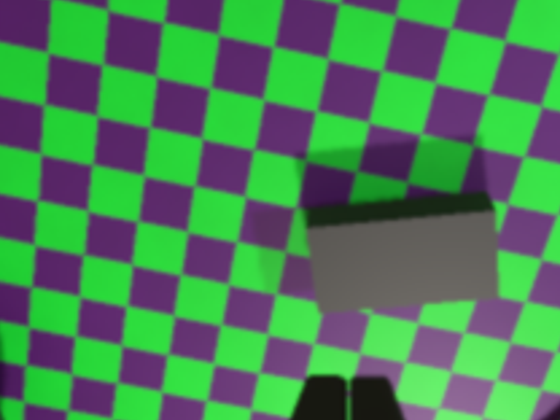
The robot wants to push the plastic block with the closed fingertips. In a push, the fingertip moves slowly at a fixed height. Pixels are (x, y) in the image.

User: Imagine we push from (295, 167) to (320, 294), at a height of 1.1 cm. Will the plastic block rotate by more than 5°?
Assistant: Yes

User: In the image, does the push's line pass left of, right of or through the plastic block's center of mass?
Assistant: Left of it

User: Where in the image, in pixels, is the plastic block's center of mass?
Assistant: (402, 252)
